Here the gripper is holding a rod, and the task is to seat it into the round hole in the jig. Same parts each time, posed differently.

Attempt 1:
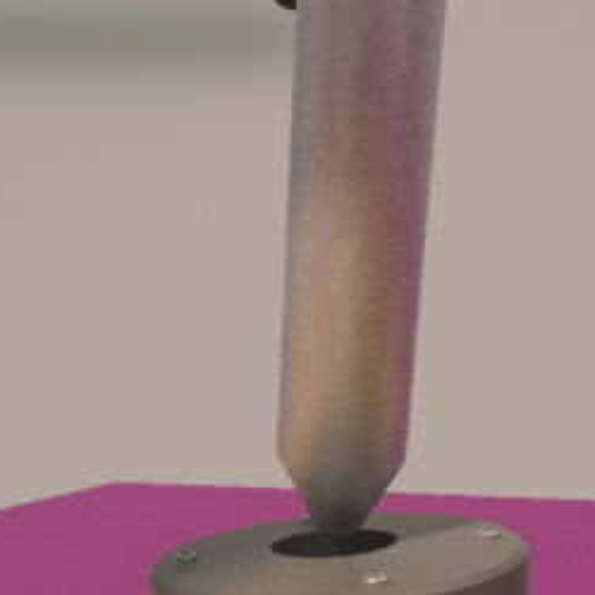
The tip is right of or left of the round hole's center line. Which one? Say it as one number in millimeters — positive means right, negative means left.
+0.8

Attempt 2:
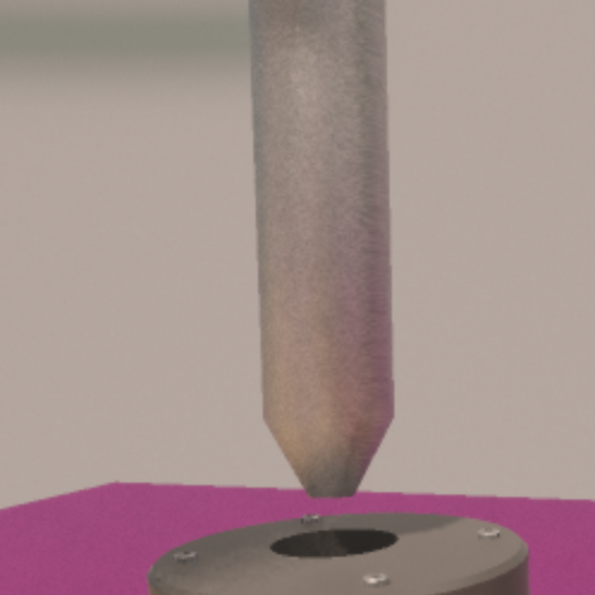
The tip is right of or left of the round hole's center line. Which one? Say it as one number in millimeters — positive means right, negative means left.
+0.1

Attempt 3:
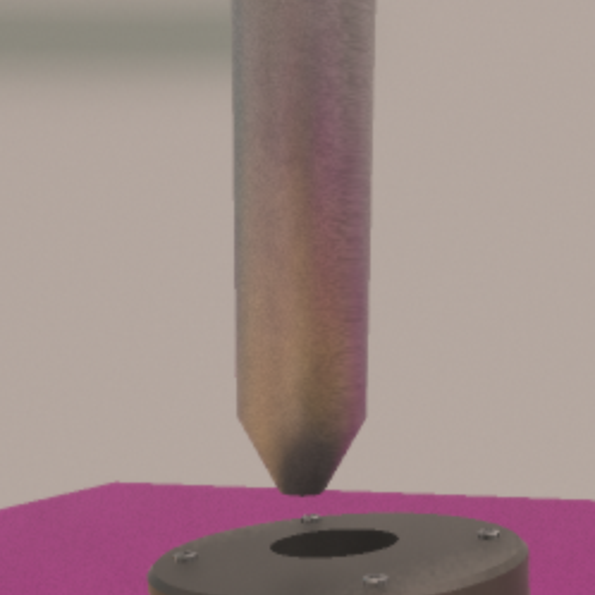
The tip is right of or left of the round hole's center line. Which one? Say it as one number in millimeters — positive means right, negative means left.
-6.2

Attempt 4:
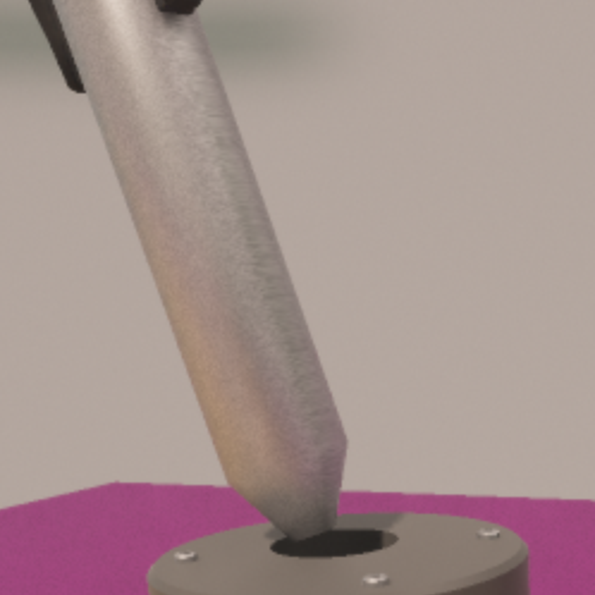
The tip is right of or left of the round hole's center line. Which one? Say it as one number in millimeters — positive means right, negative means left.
-4.3

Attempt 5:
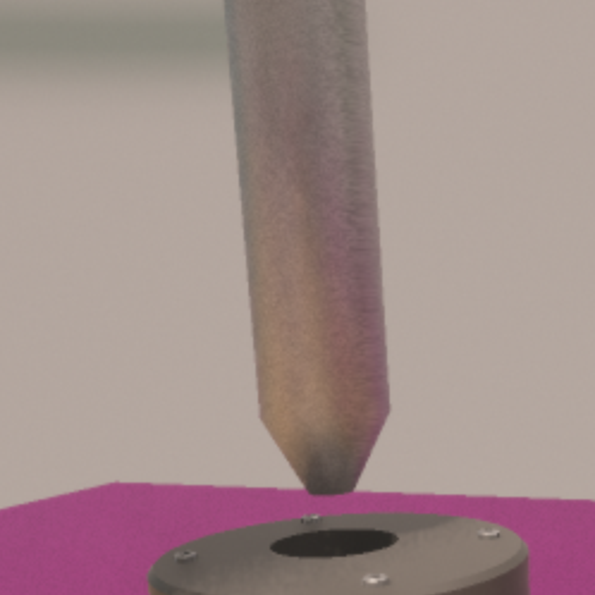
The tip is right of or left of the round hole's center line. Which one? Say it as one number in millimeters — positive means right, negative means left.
+0.1

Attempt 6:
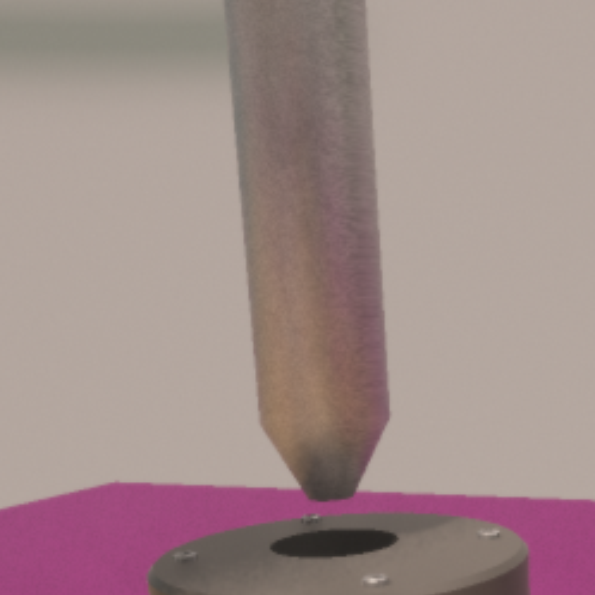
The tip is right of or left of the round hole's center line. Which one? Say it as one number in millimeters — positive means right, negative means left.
0.0

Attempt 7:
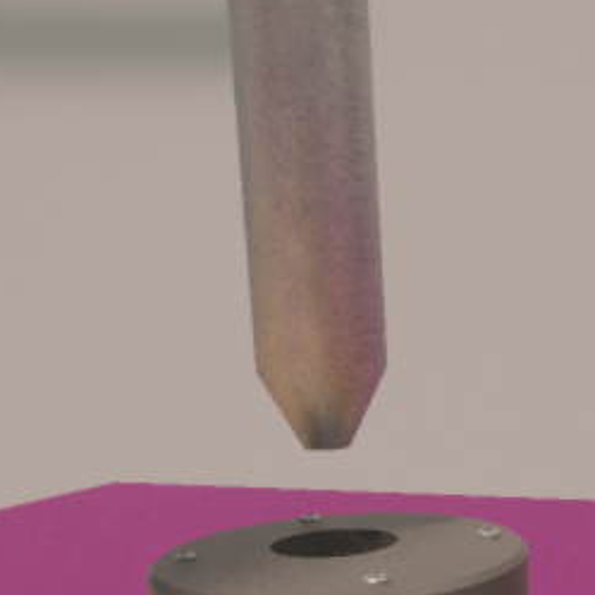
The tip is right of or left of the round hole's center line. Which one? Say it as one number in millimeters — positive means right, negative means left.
0.0

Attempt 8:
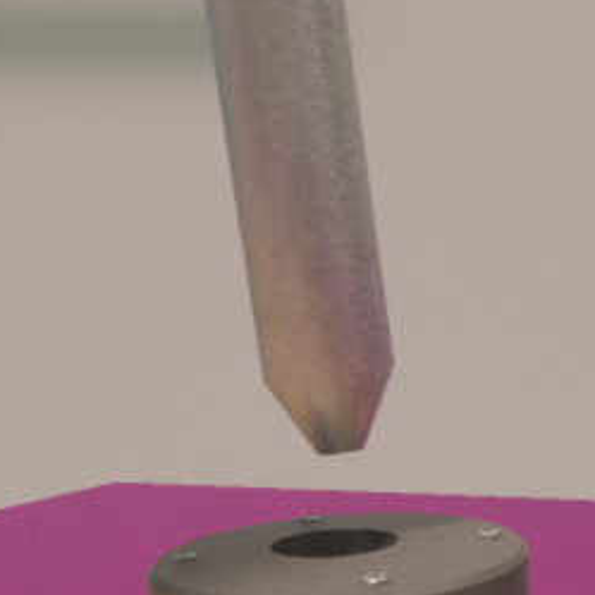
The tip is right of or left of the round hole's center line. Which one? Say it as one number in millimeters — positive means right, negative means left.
+2.8
